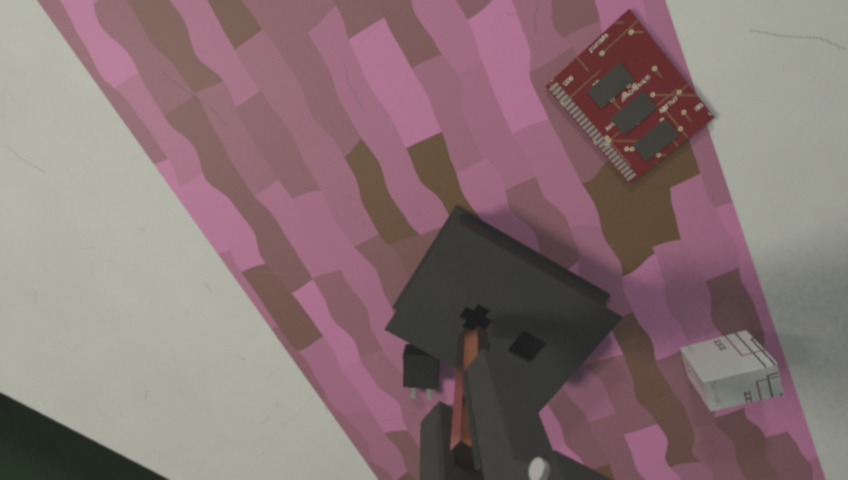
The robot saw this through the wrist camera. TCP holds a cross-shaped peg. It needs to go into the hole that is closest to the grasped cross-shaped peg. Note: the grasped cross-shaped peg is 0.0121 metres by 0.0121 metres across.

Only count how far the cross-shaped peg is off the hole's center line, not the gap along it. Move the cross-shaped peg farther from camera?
No
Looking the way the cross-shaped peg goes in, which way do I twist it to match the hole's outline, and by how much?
Counterclockwise, 4°
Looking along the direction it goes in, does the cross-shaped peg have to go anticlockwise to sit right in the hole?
Yes
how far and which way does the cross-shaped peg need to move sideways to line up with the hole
0.8 mm right
